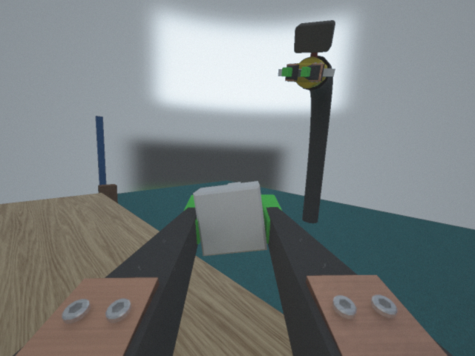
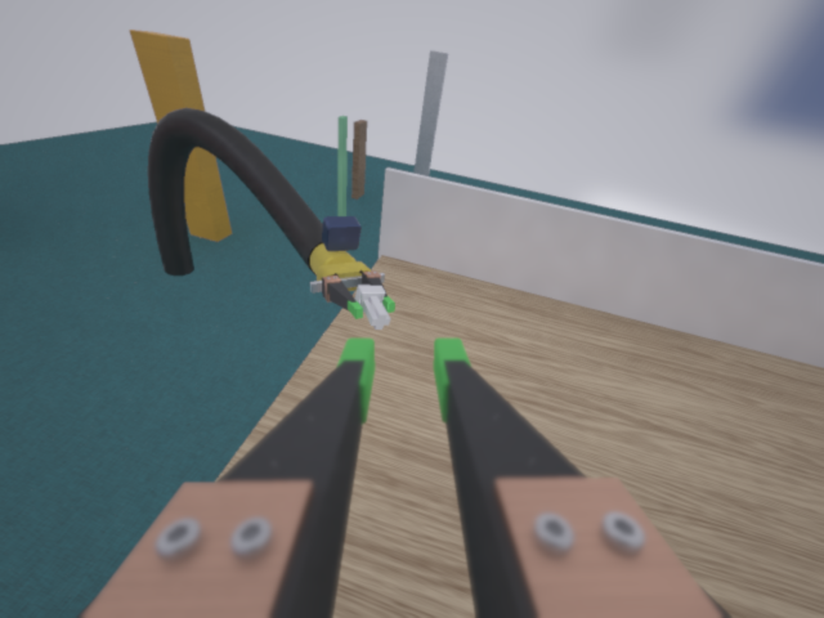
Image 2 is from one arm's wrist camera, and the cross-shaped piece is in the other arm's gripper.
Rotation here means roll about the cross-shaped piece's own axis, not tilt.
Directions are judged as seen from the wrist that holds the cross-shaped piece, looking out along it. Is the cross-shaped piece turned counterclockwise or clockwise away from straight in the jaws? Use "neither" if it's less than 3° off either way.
Counterclockwise

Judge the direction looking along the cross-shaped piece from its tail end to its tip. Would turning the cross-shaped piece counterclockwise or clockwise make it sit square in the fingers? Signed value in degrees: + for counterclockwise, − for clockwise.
-8

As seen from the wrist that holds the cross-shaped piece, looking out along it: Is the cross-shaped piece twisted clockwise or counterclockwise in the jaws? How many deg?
8° counterclockwise

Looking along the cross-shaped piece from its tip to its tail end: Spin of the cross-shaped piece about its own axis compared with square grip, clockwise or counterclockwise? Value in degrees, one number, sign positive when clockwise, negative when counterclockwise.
8
